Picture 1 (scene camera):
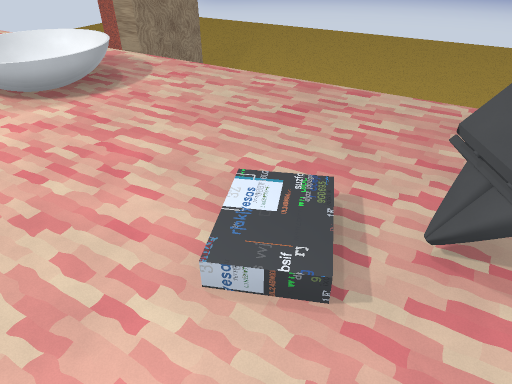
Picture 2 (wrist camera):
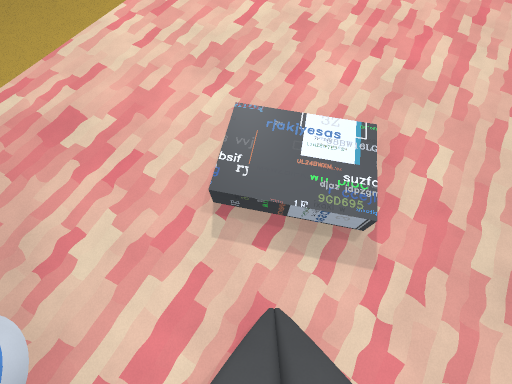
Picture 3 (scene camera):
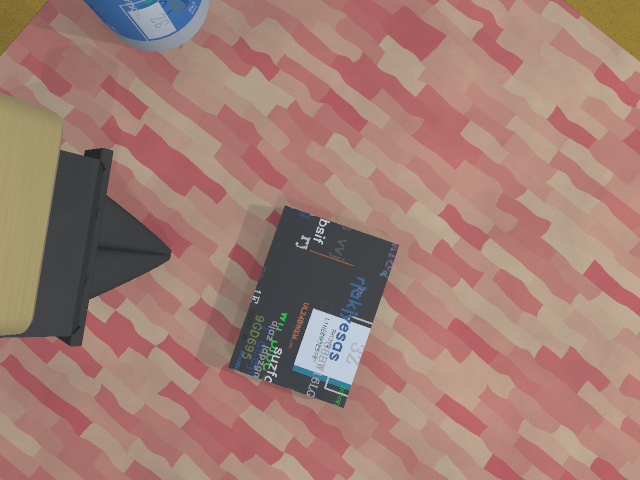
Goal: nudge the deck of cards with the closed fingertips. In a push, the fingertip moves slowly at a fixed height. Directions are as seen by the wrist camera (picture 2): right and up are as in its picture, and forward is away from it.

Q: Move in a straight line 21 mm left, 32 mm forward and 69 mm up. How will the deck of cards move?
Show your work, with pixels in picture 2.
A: The push goes from [273, 311] to [238, 182].
In picture 2, it goes mostly up.
The center of mass is at [296, 162].
The push's line passes left of the center of mass.
Pushing up, left of the center of mass, turns it clockwise.
Answer: It slides, and turns clockwise by about 15° (seen from above).

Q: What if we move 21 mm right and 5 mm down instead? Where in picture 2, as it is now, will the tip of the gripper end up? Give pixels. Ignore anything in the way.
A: [313, 321]

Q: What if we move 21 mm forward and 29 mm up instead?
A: [271, 247]

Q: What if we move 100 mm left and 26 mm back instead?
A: [39, 340]

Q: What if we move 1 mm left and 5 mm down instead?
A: [272, 320]

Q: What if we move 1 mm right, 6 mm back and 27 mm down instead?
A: [276, 371]

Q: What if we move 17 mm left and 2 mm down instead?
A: [242, 314]
